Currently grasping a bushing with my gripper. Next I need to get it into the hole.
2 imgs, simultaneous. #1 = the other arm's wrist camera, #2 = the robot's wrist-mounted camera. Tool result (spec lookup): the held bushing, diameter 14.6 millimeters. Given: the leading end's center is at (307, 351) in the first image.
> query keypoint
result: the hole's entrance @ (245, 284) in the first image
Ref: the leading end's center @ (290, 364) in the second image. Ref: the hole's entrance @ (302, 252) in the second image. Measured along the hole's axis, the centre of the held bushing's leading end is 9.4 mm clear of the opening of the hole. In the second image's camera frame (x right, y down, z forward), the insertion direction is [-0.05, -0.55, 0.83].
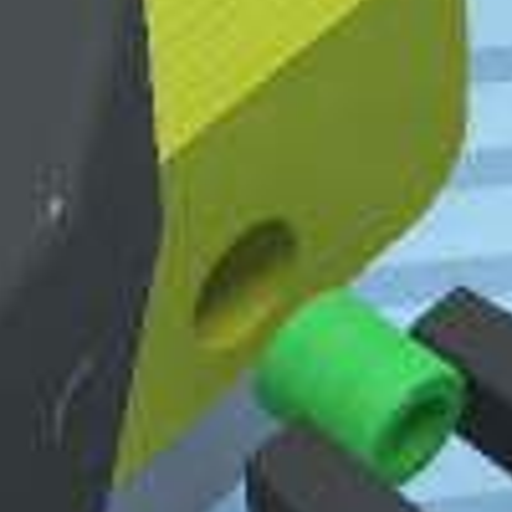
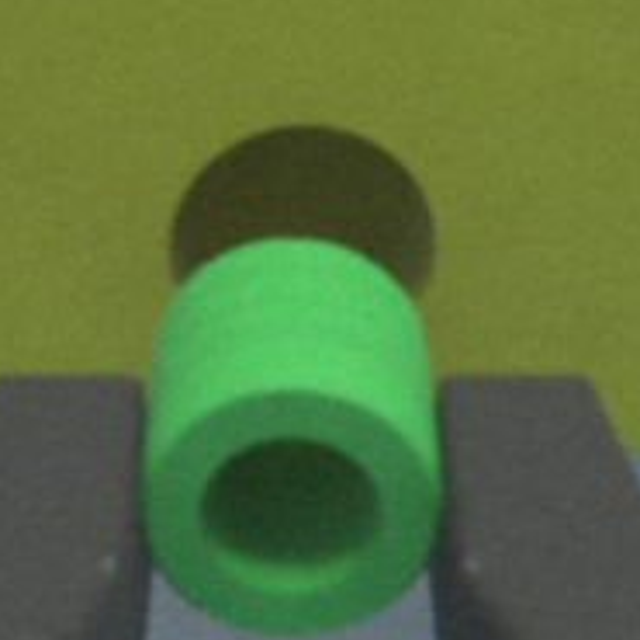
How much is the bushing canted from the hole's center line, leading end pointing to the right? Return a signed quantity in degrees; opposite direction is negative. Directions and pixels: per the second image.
3.0
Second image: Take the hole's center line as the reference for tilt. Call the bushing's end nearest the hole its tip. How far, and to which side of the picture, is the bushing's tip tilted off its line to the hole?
3.0° to the right
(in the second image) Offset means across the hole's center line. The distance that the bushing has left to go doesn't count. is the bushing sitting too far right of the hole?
no
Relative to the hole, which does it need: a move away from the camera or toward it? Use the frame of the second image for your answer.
toward
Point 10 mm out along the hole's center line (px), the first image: (319, 334)
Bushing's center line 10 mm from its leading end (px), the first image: (379, 406)
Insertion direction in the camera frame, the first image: [-0.77, -0.48, 0.42]
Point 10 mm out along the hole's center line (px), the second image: (313, 334)
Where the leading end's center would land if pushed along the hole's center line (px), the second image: (281, 286)
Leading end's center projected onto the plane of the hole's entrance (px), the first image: (238, 304)
